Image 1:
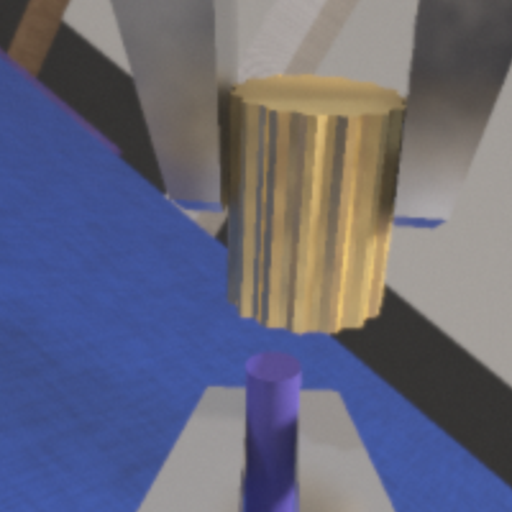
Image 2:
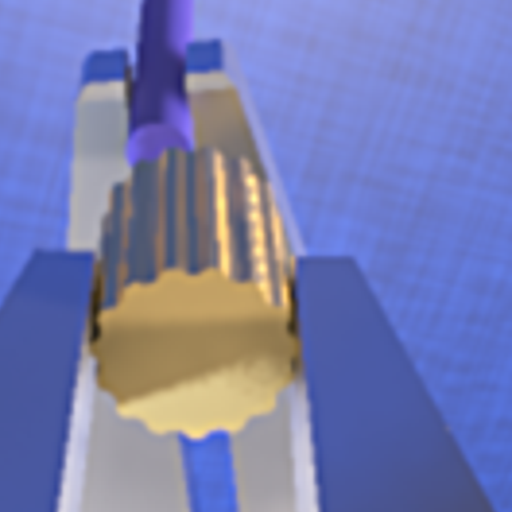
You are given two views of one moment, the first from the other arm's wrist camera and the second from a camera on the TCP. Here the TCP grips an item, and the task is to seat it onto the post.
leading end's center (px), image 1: (303, 297)
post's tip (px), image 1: (273, 366)
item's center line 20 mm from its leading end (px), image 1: (316, 125)
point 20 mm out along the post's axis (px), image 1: (278, 221)
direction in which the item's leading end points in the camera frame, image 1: [-0.05, 0.82, 0.58]
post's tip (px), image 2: (159, 153)
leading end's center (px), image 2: (191, 226)
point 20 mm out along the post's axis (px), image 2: (154, 251)
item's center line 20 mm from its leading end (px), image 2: (194, 336)
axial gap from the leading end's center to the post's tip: 0.0116 m
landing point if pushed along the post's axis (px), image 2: (192, 171)
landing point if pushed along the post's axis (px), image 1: (299, 378)

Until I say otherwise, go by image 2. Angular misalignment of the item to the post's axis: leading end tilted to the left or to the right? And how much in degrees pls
left, 1°

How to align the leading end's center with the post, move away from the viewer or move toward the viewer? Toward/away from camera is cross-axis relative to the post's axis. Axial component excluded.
toward

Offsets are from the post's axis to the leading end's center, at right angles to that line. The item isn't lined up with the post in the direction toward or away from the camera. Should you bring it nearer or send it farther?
Nearer

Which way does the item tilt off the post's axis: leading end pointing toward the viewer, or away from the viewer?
away
